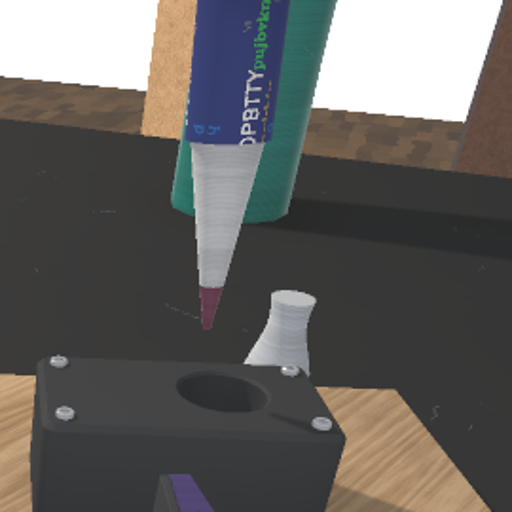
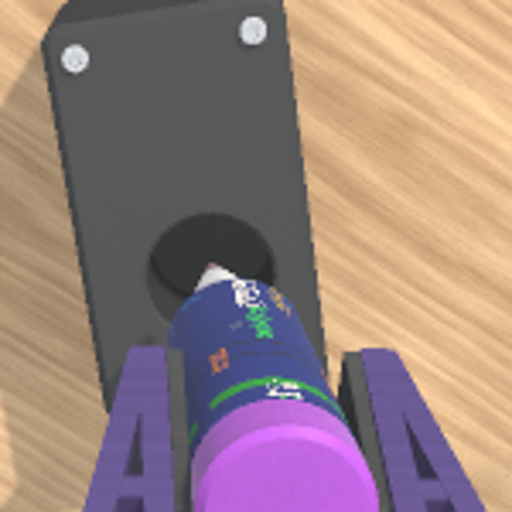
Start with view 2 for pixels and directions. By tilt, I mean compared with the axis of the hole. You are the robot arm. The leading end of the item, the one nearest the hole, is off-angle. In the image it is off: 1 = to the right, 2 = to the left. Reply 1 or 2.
2
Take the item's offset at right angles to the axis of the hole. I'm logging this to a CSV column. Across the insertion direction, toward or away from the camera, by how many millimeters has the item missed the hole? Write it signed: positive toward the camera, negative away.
6.7
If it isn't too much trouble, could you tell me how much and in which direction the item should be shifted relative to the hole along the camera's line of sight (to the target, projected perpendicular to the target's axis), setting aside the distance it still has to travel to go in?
6.7 mm away from the camera
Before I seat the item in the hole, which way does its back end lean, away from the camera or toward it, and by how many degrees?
Toward the camera, by 4 degrees.
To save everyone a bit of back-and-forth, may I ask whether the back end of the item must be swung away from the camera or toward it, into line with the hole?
Away
